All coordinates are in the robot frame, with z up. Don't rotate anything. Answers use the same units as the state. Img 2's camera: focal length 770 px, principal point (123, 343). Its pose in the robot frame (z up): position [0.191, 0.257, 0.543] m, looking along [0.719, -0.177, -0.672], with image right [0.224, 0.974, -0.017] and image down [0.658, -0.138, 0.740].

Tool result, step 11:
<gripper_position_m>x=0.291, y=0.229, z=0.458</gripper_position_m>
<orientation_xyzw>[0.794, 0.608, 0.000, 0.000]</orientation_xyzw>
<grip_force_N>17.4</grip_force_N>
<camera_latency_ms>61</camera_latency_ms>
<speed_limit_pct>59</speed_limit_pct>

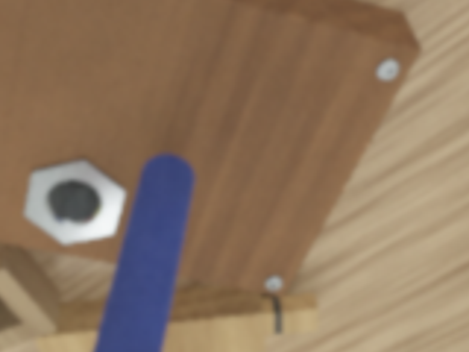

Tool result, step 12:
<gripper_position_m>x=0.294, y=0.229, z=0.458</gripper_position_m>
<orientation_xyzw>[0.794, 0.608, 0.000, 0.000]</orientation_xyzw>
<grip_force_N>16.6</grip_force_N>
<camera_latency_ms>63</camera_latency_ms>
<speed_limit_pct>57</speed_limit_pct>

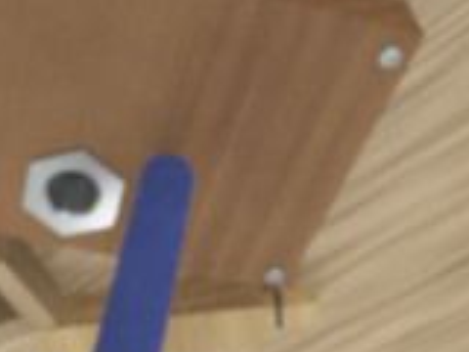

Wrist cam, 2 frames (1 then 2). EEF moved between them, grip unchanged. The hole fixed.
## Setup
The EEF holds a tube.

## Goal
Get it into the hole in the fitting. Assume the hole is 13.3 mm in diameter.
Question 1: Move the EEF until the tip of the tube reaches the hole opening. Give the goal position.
x=0.299, y=0.204, z=0.451
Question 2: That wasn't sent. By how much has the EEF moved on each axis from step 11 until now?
x=0.003, y=0.000, z=0.000
